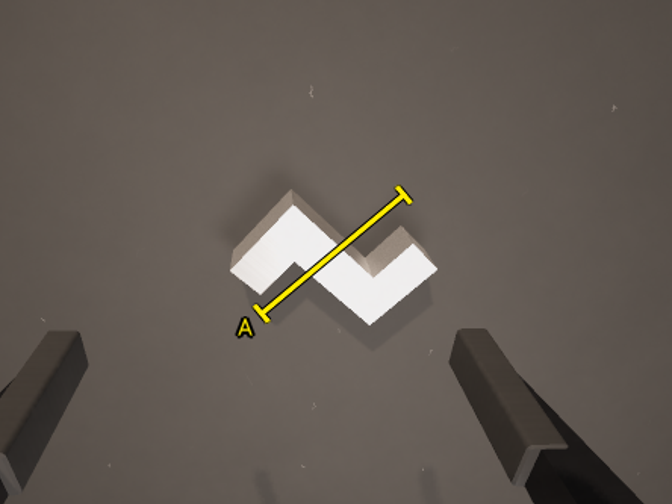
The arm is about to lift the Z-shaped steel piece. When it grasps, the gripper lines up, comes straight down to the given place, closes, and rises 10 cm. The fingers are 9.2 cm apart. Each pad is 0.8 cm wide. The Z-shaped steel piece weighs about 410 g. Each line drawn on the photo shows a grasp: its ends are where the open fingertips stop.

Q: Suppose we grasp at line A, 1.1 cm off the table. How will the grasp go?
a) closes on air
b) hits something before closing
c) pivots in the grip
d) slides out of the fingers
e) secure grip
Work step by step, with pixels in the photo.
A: Open fingertips: [261, 313] and [403, 194]
Way in: clear.
The fingers overlap it by 1.2 cm from their tips.
Width at the pads: 1.9 cm
Once gripped, the pads press on it head-on.
Weight: about 410 g
Center of mass: [331, 259], 0.2 cm horizontally from the middle of where it's gripped
The pads can hold that.
Answer: e
